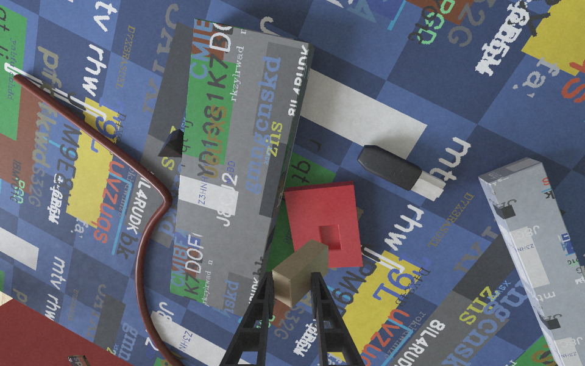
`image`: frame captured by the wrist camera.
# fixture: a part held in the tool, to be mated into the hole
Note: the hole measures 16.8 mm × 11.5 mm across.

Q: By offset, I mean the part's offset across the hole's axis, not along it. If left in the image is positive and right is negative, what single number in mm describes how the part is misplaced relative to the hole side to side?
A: +4 mm
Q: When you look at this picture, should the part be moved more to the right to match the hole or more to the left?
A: right
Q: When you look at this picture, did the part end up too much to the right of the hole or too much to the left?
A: left
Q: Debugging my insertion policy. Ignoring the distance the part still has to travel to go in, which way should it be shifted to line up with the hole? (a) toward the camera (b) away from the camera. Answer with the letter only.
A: b
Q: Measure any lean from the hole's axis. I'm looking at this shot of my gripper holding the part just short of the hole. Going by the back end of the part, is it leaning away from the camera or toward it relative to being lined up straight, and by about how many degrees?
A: Away from the camera, 11°
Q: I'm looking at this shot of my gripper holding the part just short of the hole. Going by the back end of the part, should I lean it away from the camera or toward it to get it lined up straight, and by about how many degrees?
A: Toward the camera, 11°
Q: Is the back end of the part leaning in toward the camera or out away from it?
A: away
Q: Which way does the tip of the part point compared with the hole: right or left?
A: Right
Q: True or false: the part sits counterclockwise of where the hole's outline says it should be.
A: False.
